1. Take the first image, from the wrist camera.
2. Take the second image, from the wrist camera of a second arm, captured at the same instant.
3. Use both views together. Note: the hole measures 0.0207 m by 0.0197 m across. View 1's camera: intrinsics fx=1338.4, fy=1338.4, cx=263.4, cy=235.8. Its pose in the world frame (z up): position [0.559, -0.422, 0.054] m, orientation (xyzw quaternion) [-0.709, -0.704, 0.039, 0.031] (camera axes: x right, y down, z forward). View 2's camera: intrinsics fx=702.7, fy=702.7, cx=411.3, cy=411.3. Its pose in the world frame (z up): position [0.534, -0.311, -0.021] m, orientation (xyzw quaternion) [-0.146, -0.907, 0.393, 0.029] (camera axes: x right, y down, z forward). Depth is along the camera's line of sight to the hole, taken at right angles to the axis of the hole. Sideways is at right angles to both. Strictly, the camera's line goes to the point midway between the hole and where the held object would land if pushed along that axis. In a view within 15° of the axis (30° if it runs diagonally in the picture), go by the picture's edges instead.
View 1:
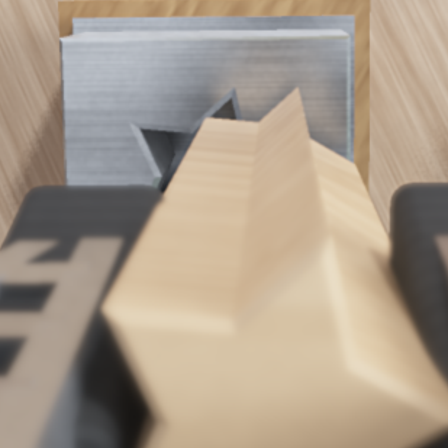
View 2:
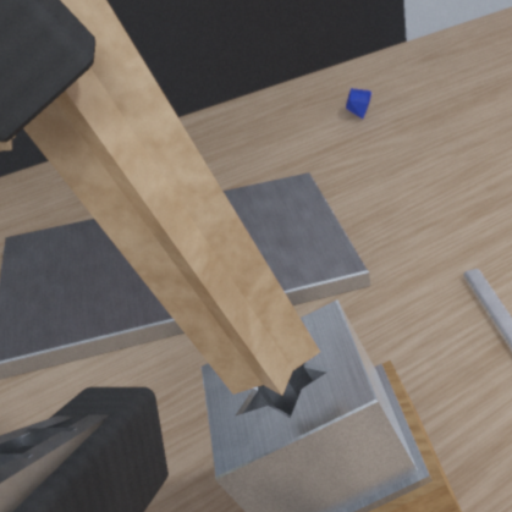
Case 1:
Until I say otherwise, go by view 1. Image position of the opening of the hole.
(206, 176)
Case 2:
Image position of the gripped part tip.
(273, 164)
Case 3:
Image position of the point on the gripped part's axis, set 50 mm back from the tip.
(271, 240)
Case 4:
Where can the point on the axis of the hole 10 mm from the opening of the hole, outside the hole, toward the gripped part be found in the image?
(202, 188)
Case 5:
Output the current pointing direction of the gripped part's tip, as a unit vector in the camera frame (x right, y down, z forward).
[0.01, -0.18, 0.98]
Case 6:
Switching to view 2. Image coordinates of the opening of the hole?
(280, 381)
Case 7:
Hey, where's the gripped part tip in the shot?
(275, 365)
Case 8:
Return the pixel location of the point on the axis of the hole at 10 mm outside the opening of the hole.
(258, 349)
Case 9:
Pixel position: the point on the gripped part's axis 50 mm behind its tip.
(118, 138)
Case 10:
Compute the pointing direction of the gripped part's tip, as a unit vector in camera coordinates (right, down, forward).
[0.33, 0.63, 0.71]
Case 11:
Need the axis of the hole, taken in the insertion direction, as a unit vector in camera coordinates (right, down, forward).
[0.33, 0.63, 0.71]
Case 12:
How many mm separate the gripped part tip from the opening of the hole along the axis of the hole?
11.1 mm
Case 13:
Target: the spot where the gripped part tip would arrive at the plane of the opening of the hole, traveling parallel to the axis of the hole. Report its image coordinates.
(300, 401)
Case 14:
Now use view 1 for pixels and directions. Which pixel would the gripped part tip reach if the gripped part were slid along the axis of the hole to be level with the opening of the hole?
(273, 153)
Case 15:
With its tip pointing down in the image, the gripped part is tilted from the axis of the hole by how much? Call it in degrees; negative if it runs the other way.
0
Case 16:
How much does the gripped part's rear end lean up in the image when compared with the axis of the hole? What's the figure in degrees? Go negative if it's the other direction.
0
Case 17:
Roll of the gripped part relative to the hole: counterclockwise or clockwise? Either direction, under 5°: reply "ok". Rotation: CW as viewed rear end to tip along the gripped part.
ok
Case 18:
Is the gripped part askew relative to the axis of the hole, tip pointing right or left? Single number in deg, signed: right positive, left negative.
0
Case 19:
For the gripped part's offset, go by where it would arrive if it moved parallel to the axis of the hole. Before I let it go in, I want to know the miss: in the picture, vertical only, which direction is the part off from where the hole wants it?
Up
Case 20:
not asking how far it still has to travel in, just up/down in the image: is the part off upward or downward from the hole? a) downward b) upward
b
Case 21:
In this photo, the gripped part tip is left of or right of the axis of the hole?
right
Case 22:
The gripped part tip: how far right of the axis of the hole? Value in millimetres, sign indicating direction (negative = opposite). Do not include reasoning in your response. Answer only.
+8.7
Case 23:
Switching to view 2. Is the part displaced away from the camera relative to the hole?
No
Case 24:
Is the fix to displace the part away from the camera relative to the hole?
Yes
